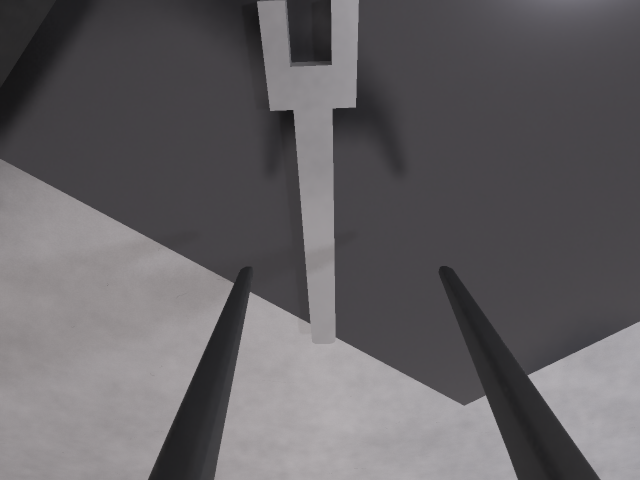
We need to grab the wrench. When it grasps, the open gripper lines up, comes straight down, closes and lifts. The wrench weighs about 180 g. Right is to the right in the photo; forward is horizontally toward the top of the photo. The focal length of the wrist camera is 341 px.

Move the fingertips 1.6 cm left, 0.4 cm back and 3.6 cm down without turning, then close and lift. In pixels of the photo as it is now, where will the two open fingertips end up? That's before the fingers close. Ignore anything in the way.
[231, 226] and [381, 226]

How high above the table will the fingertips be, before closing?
0.6 cm

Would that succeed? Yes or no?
Yes

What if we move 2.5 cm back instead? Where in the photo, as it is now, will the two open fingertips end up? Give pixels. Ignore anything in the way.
[260, 315] and [426, 314]

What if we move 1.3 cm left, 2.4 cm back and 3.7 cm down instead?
[242, 258] and [381, 258]

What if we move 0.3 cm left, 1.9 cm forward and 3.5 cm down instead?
[252, 182] and [417, 182]
